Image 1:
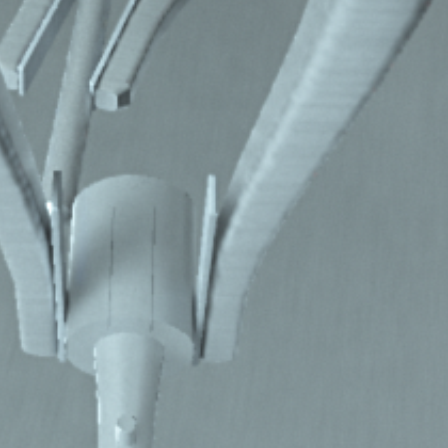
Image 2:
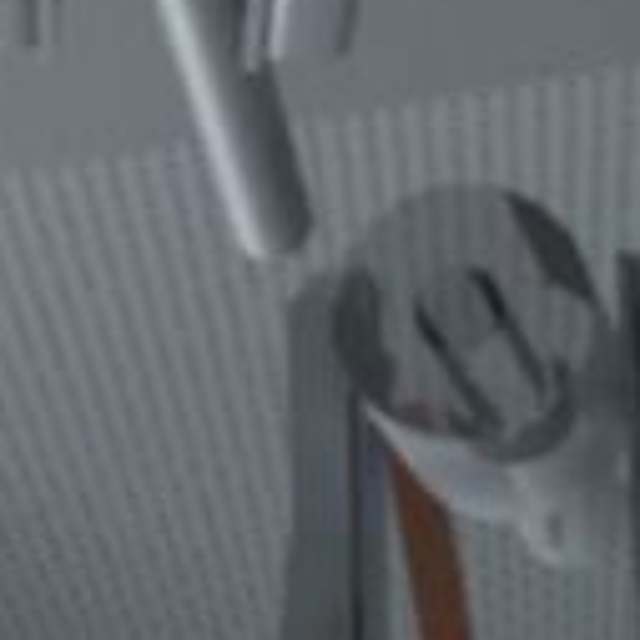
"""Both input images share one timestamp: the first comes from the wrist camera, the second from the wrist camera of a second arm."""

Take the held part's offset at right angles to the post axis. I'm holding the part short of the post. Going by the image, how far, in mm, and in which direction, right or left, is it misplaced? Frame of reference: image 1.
11 mm, right
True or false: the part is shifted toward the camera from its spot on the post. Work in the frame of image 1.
True
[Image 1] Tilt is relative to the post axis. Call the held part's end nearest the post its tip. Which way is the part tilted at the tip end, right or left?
Left
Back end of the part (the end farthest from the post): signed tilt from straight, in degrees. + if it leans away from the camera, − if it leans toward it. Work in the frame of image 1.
8°
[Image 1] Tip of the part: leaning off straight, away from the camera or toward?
Toward
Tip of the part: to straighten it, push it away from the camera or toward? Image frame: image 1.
Away
